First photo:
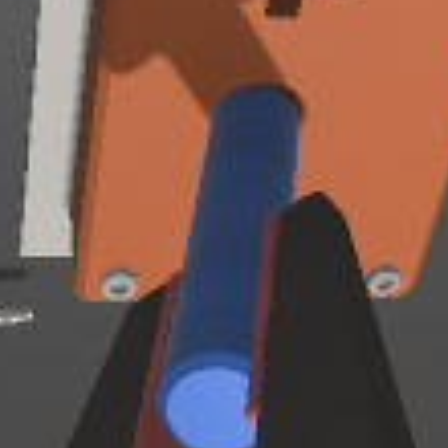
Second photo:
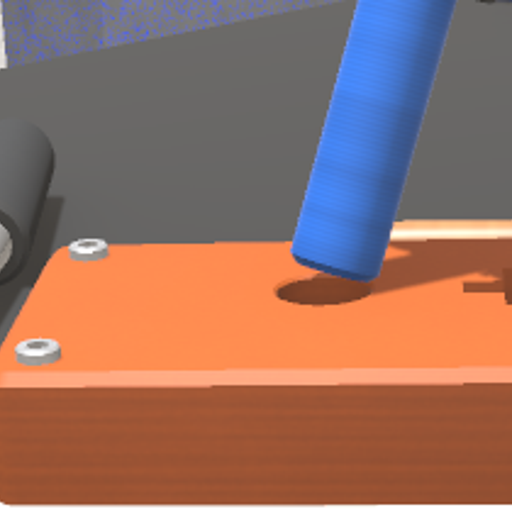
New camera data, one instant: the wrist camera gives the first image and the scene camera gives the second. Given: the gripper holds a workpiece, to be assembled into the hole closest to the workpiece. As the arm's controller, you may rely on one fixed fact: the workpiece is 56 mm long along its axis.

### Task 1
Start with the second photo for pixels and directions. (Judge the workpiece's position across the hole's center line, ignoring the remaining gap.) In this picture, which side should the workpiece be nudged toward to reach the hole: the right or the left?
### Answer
It should be nudged toward the left.
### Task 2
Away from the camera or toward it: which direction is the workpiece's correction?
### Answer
Toward the camera.
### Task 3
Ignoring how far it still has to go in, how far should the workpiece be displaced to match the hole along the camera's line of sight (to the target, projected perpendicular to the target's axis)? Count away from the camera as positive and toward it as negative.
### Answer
-0.8 mm
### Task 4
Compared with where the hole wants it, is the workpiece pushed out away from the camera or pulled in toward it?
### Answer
Pushed out
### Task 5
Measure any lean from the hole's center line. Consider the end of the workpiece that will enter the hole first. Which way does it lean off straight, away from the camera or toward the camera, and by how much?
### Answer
Toward the camera, 13.0°
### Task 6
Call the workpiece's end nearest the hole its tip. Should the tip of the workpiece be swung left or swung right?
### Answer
It should be swung right.
